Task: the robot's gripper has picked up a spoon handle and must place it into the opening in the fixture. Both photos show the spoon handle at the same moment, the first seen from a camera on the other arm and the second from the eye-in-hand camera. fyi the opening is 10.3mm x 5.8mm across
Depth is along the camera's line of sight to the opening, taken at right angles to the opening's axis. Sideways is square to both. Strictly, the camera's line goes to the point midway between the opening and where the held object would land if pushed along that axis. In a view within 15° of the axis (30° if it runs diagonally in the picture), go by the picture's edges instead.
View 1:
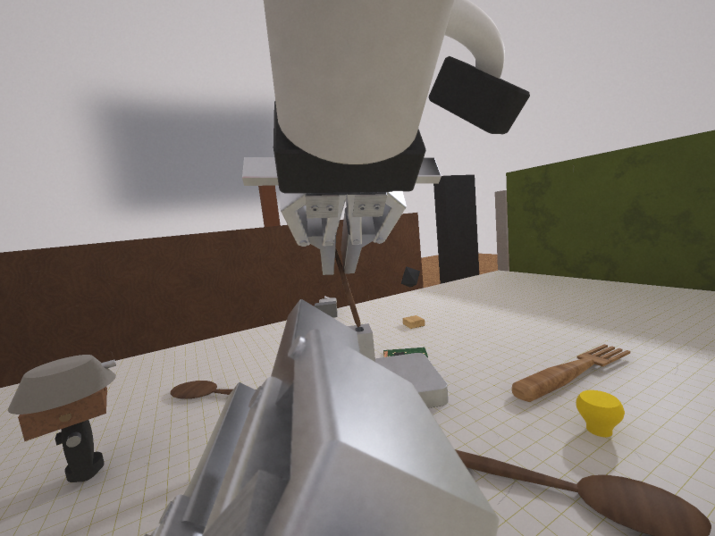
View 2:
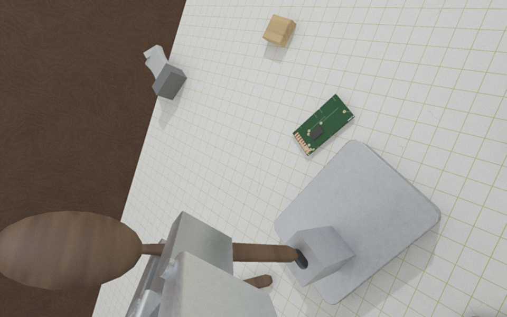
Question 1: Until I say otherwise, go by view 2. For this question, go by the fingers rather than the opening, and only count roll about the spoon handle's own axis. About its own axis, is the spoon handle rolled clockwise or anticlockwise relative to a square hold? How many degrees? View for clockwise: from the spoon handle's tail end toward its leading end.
11.5 degrees clockwise

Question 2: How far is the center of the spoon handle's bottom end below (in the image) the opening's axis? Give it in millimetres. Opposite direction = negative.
-3

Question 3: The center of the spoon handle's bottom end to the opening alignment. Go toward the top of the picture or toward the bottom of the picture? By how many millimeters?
3 mm down

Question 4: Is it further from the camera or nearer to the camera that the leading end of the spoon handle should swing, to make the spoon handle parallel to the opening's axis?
further

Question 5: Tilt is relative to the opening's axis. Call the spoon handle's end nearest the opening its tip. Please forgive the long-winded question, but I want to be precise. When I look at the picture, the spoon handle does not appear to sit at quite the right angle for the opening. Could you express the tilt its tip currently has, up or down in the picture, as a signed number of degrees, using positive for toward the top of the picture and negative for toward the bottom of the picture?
-13.0°

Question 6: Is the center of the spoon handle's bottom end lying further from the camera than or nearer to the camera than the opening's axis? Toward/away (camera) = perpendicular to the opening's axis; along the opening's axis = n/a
further

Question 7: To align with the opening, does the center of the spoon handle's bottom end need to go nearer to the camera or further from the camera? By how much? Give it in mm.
1 mm nearer
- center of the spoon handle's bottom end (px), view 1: (359, 326)
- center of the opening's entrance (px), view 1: (359, 329)
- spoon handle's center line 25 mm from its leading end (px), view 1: (348, 293)
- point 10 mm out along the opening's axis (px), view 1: (358, 315)
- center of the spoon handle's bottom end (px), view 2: (295, 254)
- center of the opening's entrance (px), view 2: (299, 258)
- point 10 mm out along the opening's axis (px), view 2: (288, 262)
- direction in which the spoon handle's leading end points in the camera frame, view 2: [0.85, 0.19, 0.49]
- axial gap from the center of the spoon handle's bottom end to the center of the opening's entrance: 1 mm
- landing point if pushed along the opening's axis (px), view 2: (296, 253)
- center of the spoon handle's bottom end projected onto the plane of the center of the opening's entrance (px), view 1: (359, 328)

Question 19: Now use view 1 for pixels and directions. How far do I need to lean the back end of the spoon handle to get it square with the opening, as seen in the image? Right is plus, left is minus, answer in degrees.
11.7°

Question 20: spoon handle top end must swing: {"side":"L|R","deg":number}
{"side":"R","deg":11.7}
